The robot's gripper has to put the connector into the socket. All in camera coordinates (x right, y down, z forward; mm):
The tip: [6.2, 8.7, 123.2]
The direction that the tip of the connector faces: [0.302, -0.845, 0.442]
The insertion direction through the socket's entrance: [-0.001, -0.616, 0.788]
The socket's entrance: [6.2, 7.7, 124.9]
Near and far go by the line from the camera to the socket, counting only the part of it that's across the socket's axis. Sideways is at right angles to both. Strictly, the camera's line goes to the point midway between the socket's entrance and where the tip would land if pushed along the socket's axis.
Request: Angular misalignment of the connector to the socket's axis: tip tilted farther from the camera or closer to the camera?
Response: Closer
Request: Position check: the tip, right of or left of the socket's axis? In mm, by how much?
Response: 0.1 mm right
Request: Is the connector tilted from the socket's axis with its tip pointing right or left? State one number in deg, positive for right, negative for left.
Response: 19
